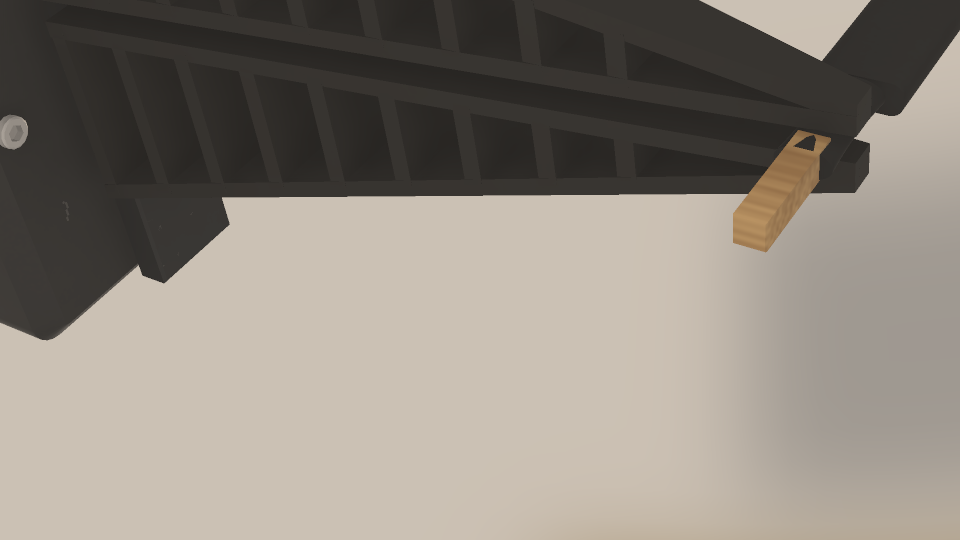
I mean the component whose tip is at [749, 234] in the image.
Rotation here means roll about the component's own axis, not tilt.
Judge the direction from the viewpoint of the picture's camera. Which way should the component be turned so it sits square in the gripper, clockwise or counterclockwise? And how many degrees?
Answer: Counterclockwise, 1.0°
